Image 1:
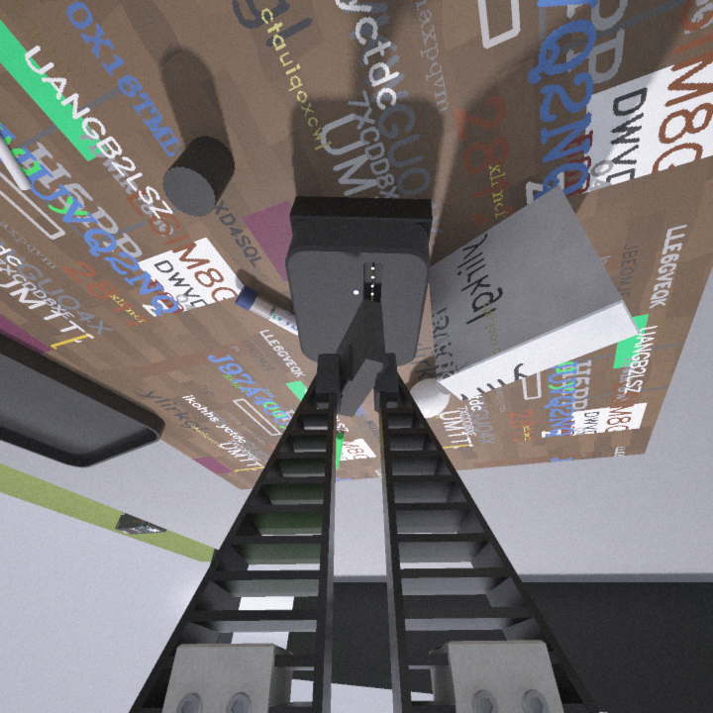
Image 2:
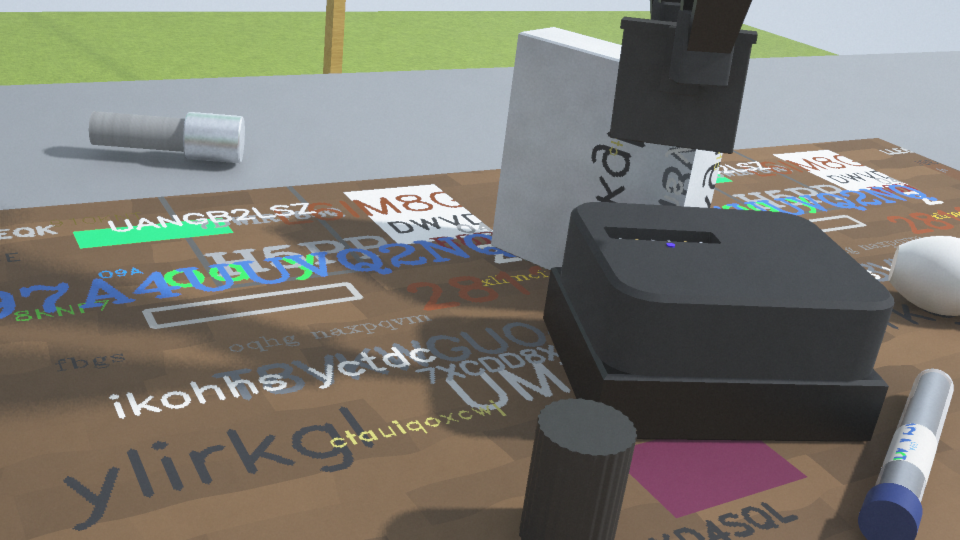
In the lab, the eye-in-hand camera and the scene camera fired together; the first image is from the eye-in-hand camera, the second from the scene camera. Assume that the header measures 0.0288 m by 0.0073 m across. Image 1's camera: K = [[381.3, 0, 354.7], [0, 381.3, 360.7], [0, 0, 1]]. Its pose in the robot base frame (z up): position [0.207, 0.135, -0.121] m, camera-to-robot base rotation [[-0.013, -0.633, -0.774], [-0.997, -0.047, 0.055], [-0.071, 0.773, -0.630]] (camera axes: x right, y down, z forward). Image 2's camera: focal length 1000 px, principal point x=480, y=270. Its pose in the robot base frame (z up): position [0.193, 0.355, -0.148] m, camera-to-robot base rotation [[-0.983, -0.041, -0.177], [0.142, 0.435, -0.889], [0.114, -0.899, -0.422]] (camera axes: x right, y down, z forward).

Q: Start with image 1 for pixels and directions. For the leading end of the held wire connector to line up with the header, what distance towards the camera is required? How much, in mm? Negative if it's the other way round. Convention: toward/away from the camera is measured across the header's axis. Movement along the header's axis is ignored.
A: -4

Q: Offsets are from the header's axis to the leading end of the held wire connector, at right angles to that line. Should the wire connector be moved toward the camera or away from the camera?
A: away from the camera

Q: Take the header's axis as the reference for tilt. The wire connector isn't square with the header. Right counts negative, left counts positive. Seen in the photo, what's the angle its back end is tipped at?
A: -4.5°

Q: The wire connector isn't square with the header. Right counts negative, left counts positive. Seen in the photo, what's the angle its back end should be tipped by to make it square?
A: 4.5°

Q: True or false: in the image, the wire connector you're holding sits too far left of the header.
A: True

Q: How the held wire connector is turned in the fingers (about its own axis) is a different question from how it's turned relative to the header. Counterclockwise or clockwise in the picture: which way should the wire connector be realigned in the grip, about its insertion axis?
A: counterclockwise

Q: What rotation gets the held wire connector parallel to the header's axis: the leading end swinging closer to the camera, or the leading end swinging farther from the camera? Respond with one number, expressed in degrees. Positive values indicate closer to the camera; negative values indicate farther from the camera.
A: 1.2

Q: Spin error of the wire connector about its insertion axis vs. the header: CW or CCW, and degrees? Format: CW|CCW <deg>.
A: CW 21.7

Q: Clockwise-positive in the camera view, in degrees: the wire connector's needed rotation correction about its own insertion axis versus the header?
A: -21.7°

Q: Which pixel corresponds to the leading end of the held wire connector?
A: x=357, y=329

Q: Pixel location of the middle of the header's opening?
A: x=372, y=292

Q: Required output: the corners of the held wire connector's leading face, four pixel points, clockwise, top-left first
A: x=363, y=297, x=382, y=303, x=352, y=355, x=335, y=351

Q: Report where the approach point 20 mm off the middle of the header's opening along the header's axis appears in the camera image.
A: x=369, y=328

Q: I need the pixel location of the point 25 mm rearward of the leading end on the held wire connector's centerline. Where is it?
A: x=358, y=386

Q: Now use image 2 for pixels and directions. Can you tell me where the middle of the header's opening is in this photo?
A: x=662, y=235

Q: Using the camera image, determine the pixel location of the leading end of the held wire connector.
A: x=670, y=143

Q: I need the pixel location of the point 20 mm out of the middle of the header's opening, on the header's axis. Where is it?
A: x=678, y=158

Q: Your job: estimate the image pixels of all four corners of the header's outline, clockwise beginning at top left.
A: x=602, y=226, x=712, y=232, x=722, y=243, x=610, y=238

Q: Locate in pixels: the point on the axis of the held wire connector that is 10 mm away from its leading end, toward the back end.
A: x=677, y=100

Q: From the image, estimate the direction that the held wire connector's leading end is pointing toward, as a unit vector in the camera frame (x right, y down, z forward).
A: [-0.09, 0.93, 0.35]

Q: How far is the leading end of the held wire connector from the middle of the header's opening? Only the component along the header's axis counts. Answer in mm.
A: 25 mm

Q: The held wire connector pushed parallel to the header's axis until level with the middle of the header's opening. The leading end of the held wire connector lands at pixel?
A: x=650, y=241

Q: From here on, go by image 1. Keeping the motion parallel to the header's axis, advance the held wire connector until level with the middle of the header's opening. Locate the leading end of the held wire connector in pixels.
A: x=361, y=283

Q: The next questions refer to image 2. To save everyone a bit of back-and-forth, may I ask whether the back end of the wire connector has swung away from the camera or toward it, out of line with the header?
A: Away
